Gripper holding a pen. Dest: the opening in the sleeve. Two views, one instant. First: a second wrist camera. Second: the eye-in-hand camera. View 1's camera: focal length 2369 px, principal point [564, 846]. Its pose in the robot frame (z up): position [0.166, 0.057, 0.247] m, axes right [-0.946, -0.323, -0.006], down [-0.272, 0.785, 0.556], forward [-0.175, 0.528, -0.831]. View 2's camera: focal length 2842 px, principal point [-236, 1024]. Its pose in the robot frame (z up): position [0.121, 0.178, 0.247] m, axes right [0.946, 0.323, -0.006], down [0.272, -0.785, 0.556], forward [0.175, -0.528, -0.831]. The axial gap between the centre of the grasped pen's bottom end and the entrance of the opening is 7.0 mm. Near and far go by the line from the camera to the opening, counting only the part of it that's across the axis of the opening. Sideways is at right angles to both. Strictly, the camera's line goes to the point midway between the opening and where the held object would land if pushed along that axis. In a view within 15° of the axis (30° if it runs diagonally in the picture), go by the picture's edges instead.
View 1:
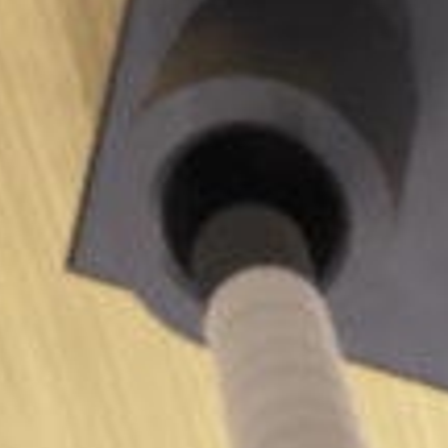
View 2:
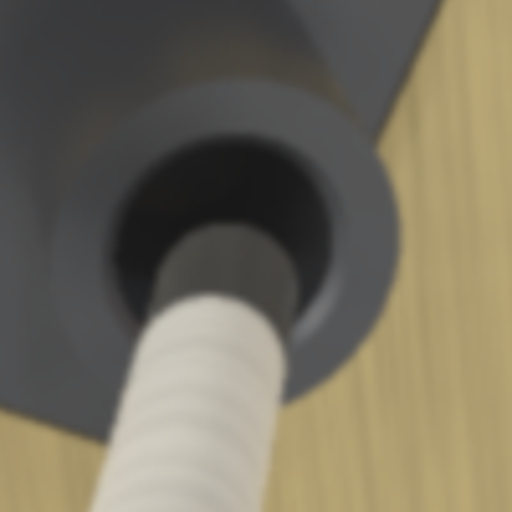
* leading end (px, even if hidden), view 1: [248, 256]
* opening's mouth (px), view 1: [249, 223]
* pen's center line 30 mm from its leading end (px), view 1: [287, 406]
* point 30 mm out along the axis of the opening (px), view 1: [200, 366]
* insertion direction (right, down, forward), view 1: [0.01, -0.56, 0.83]
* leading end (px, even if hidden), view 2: [227, 287]
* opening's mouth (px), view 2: [225, 256]
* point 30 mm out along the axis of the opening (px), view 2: [291, 426]
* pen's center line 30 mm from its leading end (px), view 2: [187, 464]
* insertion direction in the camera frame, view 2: [0.01, -0.56, 0.83]
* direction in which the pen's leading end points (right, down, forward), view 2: [0.21, -0.54, 0.81]
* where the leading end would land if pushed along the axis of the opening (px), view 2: [214, 252]
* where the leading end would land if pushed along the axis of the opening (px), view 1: [258, 226]
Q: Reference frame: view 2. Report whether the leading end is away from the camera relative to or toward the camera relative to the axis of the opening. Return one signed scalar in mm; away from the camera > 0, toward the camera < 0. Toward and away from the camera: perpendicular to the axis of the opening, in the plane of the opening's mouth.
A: -0.6
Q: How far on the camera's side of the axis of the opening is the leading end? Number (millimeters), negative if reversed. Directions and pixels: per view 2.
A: 0.6
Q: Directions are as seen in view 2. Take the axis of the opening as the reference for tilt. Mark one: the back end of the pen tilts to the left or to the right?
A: left
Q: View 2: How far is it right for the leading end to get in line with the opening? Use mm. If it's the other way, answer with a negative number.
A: 0.6
